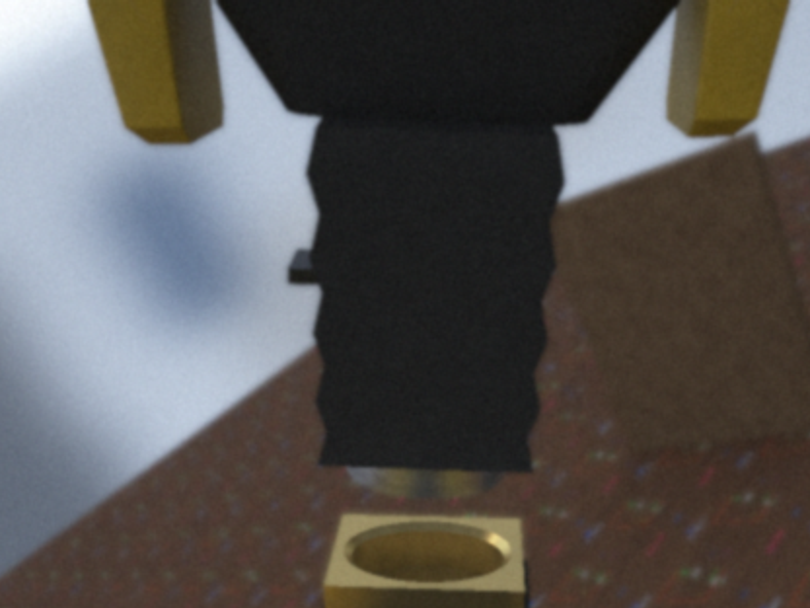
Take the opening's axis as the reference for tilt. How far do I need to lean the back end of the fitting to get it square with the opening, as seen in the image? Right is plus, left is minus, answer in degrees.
-2°
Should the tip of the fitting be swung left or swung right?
It should be swung right.
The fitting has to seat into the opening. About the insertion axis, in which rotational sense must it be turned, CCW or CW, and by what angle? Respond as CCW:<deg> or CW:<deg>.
CW:2
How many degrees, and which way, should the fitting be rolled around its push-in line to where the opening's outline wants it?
2° clockwise.
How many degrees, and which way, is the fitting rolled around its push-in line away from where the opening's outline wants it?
2° counterclockwise.
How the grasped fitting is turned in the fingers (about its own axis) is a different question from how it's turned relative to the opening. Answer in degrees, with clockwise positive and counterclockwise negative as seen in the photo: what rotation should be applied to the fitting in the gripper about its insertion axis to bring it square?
+2°
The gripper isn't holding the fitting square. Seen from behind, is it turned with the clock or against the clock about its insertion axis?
It's turned against the clock.
